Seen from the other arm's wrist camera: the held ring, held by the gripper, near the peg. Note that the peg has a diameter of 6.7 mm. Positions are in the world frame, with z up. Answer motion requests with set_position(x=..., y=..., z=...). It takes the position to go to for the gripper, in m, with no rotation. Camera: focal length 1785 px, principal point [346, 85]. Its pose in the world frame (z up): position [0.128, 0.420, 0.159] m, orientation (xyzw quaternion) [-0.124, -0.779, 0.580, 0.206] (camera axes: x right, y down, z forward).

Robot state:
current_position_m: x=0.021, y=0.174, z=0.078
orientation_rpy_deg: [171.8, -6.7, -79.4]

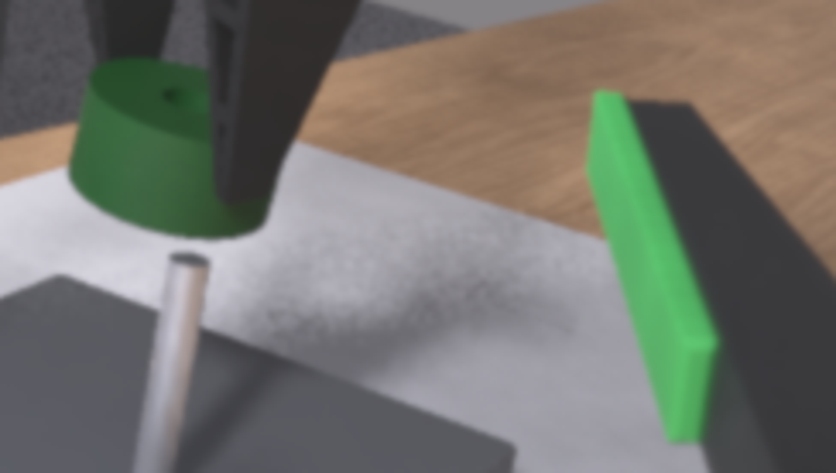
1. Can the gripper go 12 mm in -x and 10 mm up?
set_position(x=0.009, y=0.174, z=0.088)
